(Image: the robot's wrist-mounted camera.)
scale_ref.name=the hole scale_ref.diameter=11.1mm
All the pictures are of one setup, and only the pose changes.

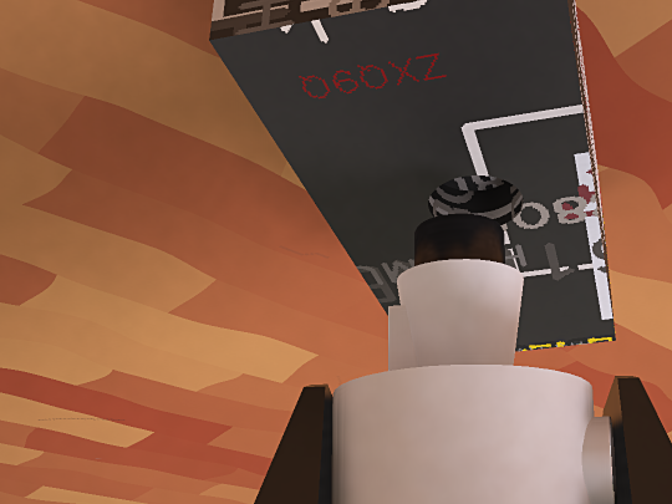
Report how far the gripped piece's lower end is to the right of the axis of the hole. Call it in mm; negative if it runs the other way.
-2
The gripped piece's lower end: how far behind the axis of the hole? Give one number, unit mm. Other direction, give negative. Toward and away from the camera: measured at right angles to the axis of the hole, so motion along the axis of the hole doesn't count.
-5
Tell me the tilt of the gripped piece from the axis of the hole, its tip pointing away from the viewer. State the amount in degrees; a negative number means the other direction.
-10
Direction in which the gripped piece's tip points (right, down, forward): [-0.02, -0.97, 0.24]

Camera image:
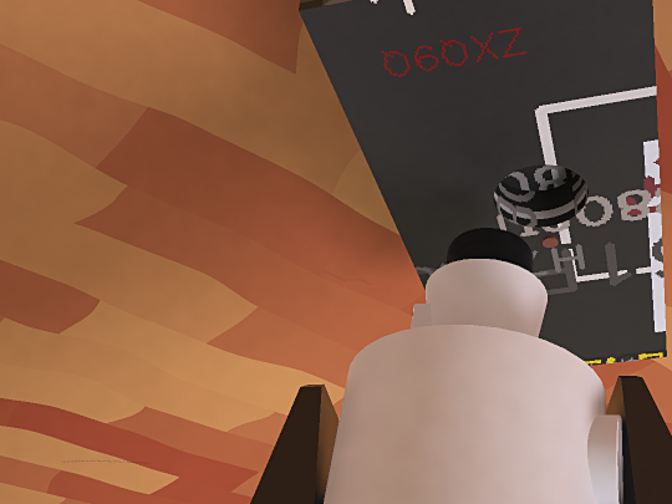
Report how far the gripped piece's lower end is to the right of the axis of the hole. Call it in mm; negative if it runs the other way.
-6
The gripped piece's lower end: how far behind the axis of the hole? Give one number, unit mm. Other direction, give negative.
1
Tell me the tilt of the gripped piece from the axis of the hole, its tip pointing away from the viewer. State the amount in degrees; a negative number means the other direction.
1
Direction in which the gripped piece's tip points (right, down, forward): [0.10, -0.86, 0.49]

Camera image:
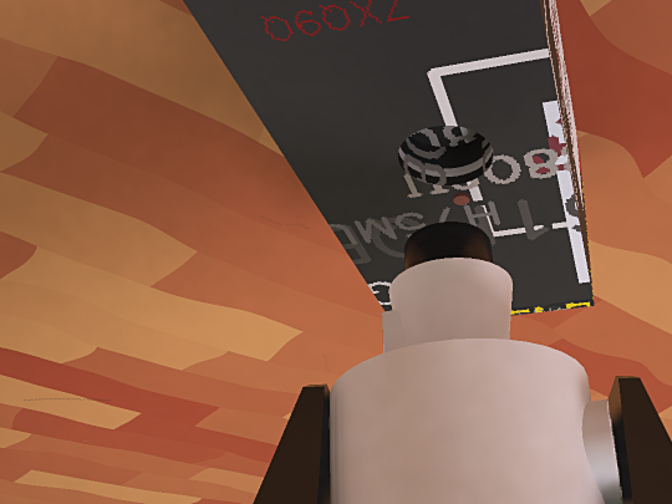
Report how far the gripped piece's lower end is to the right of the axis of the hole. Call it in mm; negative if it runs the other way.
0
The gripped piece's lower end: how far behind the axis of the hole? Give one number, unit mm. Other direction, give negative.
2
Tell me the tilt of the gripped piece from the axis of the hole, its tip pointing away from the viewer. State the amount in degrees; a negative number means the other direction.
0
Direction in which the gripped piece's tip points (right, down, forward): [-0.08, -0.91, 0.40]

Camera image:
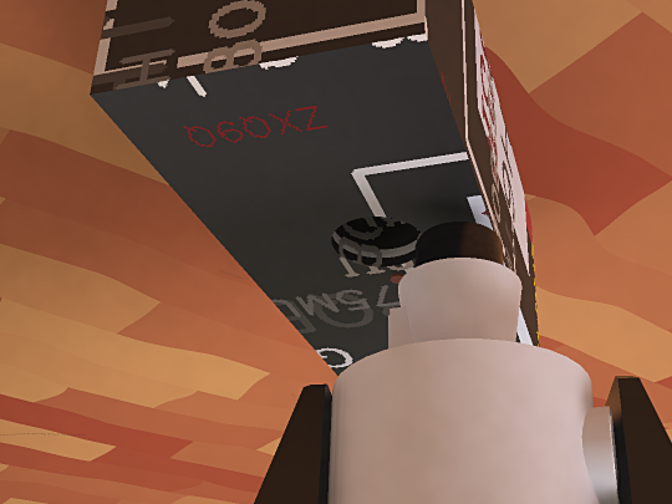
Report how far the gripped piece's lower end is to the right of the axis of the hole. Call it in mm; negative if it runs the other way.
9
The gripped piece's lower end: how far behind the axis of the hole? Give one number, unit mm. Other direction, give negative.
-5
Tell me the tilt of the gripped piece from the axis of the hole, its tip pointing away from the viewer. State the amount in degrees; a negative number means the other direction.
0
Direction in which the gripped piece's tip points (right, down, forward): [-0.02, -0.91, 0.41]

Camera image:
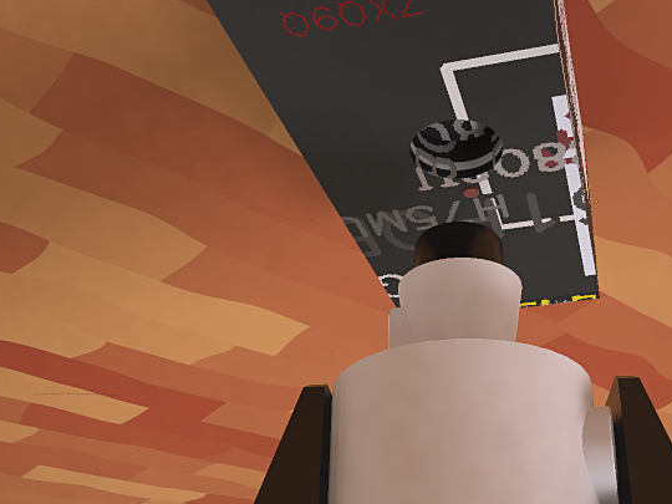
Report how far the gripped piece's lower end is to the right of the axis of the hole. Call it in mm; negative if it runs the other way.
0
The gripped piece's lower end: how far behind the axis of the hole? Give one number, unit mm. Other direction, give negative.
0
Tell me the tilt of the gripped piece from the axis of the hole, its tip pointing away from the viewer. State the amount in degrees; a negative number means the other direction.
0
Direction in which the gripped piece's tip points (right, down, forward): [-0.02, -0.91, 0.41]

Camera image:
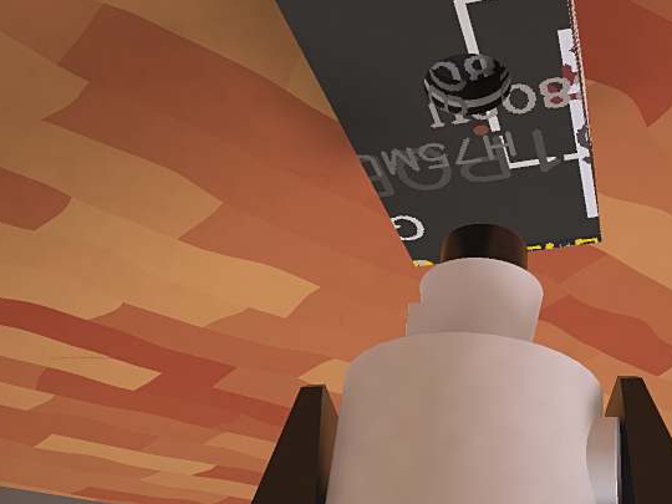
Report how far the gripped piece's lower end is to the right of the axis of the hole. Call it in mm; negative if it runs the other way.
1
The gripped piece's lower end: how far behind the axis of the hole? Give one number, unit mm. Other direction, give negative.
-1
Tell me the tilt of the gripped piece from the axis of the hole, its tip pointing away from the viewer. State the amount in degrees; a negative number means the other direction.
2
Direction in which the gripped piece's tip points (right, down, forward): [0.08, -0.89, 0.44]

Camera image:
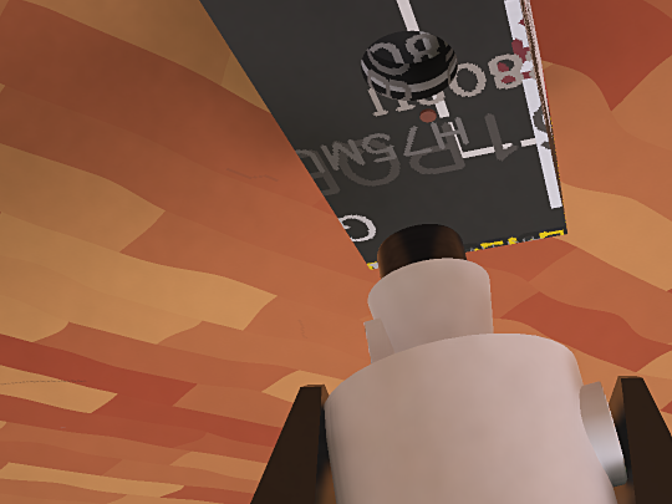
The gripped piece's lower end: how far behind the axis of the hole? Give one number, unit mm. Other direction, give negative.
7
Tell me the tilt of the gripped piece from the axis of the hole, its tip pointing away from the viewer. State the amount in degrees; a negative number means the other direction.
0
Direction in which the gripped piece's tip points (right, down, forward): [-0.20, -0.89, 0.40]
